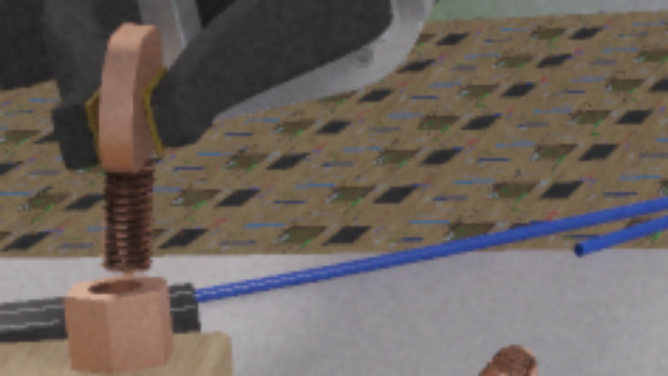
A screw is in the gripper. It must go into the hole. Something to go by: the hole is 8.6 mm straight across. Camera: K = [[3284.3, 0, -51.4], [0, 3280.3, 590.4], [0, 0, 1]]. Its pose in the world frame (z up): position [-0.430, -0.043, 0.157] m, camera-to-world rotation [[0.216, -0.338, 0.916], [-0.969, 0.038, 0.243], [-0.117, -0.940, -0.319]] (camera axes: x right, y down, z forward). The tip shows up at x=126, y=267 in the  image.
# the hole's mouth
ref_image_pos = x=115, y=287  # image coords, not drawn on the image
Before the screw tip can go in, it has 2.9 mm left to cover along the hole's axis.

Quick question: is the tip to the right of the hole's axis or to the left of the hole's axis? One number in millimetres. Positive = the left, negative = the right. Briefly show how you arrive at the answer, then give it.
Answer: Tip at x=126, y=267, hole at x=115, y=287
Gap along the axis ≈ 2.9 mm
Pushed straight in, it lands at x=128, y=286
Its miss has a component of 13.2 px to the right
Scale that way ≈ 6.59 px/mm
Offset = 13.2 / 6.59 = 2.0 mm
=> -2.0

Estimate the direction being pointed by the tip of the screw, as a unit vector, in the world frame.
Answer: [-0.01, 0.13, -0.99]

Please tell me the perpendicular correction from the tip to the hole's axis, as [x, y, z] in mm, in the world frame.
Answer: [-0.1, 2.0, 0.0]

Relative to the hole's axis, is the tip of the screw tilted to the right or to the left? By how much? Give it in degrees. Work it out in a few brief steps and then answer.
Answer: Tip at x=126, y=267
30 mm back along its center line: x=132, y=71
If it were straight, that would be at x=106, y=71
The difference has a component of 26.1 px to the right
At about 6.74 px/mm, that's 26.1 / 6.74 = 3.9 mm
Its back end leans asin(3.9 / 30) = 7° that way, so its tip points to the left
=> 7° left

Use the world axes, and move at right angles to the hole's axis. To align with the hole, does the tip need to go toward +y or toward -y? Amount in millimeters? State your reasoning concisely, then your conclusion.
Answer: Move to the right ≈ -2.0 mm, along [0.19, -0.98, 0.00]
Move further from the camera ≈ 0.3 mm, along [0.98, 0.19, 0.00]
y: -2.0 × -0.98 + 0.3 × 0.19 = 2.0 mm
=> 2.0 mm +y

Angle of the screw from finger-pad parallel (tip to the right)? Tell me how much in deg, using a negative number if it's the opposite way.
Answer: -16

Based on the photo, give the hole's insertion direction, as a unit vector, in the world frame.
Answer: [0.00, 0.00, -1.00]

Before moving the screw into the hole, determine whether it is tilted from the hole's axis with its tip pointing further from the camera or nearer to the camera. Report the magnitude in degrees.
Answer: 1° further
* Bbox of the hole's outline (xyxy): [87, 279, 143, 294]
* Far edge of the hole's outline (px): x=114, y=280
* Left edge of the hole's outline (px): x=87, y=290
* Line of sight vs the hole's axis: 76°
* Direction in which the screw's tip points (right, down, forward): [-0.01, 0.94, 0.34]
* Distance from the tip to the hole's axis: 2.0 mm
